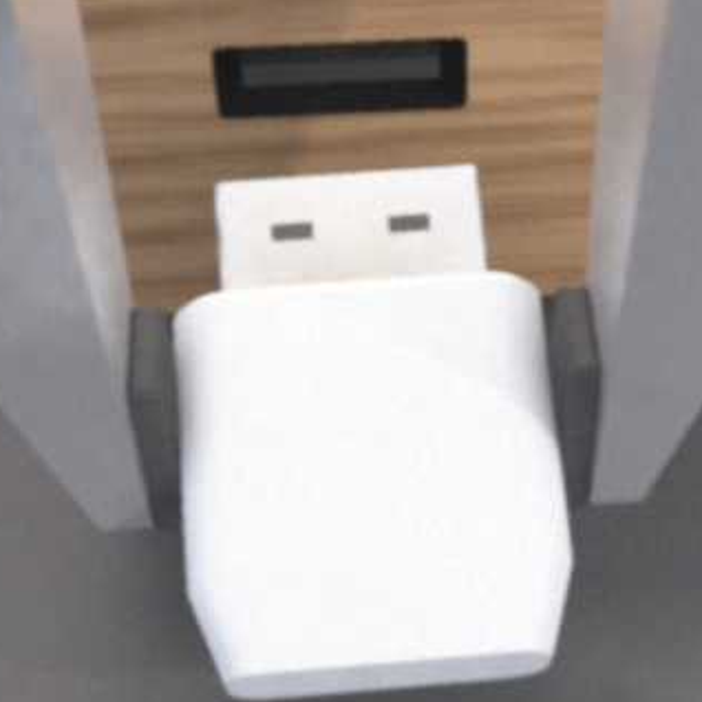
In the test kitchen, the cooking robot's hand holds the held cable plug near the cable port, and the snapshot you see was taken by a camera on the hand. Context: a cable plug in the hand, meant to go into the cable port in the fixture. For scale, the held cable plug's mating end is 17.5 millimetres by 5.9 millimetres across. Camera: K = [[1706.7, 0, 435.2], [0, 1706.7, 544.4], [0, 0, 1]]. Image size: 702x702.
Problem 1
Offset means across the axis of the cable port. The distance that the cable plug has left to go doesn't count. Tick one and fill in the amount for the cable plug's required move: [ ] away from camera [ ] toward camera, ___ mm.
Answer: Toward camera, 1.0 mm
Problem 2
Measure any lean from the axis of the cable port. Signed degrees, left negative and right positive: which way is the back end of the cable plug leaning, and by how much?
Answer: +2°
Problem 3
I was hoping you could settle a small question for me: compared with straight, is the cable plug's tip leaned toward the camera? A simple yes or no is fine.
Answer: Yes
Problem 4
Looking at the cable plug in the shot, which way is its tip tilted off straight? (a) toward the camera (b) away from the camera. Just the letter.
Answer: a
